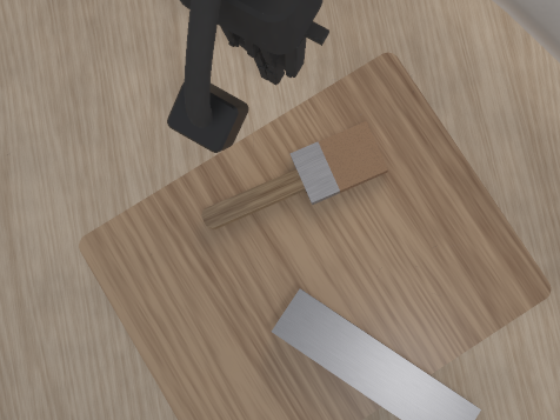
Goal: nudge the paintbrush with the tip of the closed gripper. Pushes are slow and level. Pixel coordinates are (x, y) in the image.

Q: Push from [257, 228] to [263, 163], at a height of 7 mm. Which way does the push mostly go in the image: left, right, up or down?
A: up

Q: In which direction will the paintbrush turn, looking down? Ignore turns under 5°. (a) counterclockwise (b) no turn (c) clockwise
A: c
